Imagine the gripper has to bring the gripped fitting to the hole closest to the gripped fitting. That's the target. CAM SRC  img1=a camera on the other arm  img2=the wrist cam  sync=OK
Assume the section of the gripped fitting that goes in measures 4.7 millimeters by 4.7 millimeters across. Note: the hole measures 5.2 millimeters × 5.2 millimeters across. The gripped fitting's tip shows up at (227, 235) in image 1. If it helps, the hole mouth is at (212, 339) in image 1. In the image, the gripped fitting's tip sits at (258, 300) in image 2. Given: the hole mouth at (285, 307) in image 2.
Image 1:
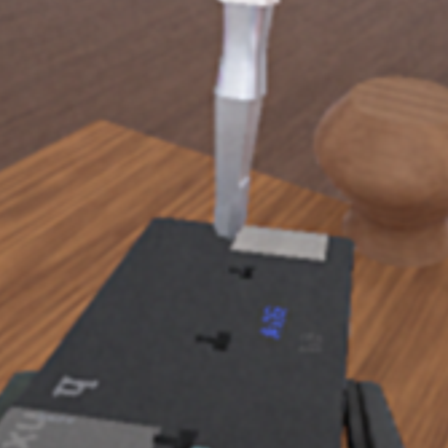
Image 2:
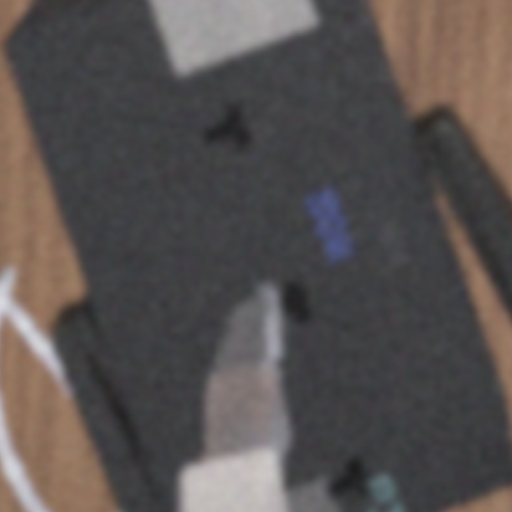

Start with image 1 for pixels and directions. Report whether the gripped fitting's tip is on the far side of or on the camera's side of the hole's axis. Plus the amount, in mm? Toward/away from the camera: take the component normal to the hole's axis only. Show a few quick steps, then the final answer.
Image 1: tip at (227, 235), hole at (212, 339)
Image 2: tip at (258, 300), hole at (285, 307)
Let g be the gap along the axis, d the offset away from image 1's camera, and s the offset to the right in image 1
s ≈ 1.2 mm
In image 1 it looks 14.8 mm out along the axis: 0.88 g + 0.48 d = 14.8
In image 2 it looks -0.5 mm out along the axis: 0.47 g - 0.74 d - 0.48 s = -0.5
Solving: g = 12.5 mm, d = 7.9 mm
So: Far side, 7.9 mm
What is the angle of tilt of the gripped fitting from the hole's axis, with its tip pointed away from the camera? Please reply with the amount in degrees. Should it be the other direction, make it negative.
-2
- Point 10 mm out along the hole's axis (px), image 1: (217, 273)
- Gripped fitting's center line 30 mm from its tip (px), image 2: (243, 454)
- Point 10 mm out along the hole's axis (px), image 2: (282, 352)
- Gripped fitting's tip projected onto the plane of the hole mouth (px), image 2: (263, 247)
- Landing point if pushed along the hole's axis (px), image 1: (221, 312)
